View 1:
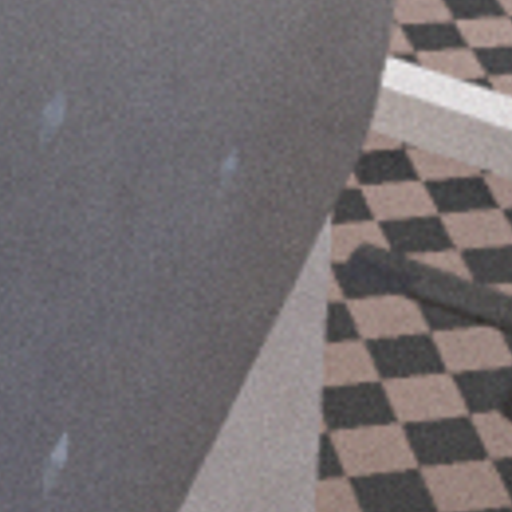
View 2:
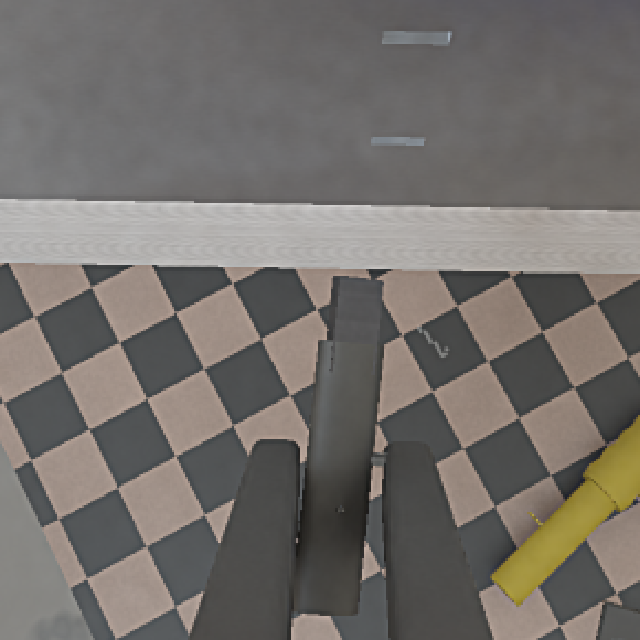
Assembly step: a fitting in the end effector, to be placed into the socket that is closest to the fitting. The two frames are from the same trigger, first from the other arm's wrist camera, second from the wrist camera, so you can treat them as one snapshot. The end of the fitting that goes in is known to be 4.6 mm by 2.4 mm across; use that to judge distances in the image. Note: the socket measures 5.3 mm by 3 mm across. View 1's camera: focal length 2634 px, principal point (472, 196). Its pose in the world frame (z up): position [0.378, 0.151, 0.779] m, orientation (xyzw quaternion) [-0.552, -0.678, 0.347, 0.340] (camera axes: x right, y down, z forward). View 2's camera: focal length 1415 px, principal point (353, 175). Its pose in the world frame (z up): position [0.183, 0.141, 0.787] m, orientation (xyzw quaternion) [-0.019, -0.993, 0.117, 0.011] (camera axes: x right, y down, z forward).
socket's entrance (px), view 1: (228, 169)
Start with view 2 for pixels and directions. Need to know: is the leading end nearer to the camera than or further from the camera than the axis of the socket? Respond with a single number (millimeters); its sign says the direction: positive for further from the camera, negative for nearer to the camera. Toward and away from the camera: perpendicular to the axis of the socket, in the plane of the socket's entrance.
4.6
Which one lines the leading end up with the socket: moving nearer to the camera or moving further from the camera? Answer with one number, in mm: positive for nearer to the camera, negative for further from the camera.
4.6
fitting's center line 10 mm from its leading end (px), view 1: (455, 295)
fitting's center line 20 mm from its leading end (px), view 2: (337, 479)
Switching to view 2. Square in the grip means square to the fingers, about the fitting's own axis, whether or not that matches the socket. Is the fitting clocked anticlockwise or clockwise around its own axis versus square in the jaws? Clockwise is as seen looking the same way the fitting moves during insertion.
clockwise
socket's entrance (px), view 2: (397, 141)
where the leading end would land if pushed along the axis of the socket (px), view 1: (215, 232)
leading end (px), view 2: (358, 277)
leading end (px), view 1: (352, 258)
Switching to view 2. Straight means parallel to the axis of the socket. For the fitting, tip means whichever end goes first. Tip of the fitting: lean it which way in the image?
Left
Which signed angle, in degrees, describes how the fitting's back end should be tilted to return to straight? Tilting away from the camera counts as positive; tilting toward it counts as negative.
-7°
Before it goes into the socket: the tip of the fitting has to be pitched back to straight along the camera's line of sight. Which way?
Away from the lens
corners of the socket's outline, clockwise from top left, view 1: (236, 141), (235, 169), (219, 198), (220, 170)
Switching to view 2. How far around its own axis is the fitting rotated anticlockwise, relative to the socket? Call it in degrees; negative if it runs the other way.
-19
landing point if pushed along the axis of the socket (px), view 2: (360, 152)
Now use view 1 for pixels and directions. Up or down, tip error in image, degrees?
Up 9°
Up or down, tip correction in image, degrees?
Down 9°
